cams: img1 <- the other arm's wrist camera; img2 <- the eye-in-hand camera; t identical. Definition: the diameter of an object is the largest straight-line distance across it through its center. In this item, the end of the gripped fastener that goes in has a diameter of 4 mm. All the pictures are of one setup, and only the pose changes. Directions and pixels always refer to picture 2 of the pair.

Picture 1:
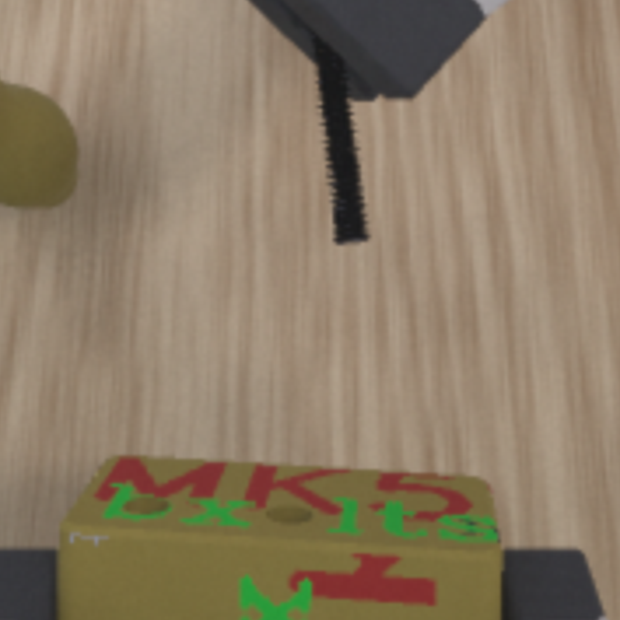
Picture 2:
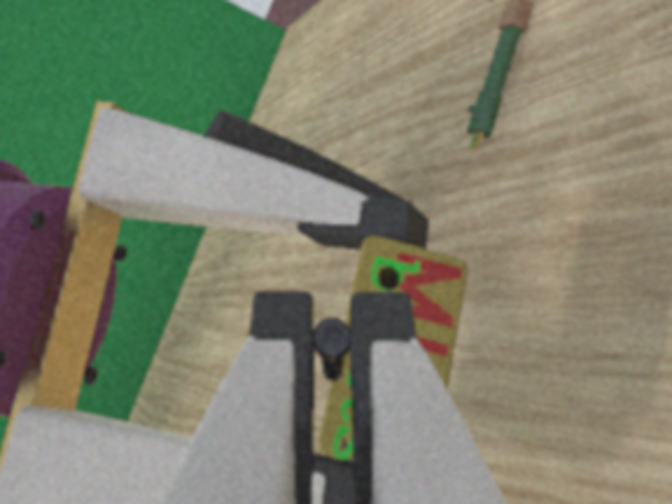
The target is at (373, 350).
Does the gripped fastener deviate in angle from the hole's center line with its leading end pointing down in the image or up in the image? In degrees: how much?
8° down

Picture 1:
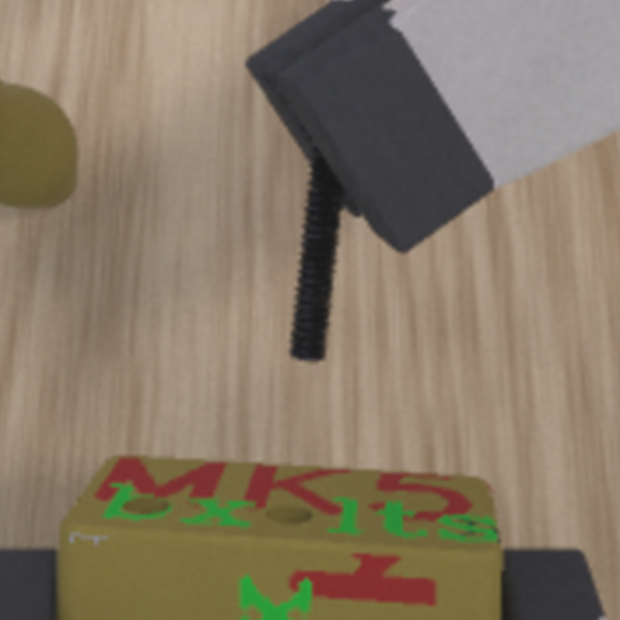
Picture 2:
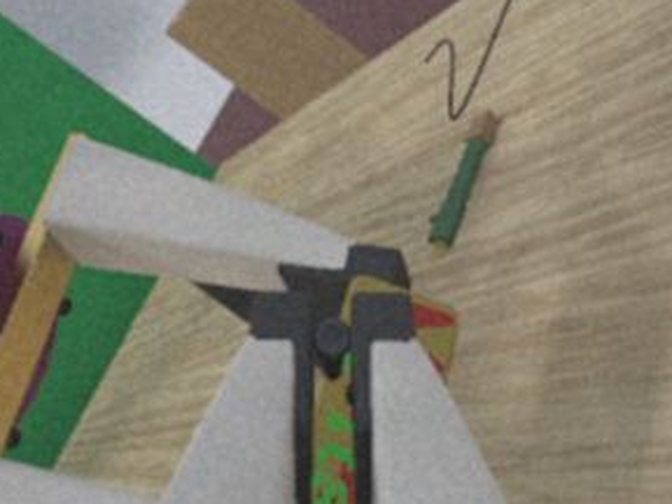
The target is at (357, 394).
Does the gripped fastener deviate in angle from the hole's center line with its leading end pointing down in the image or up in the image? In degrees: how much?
4° up
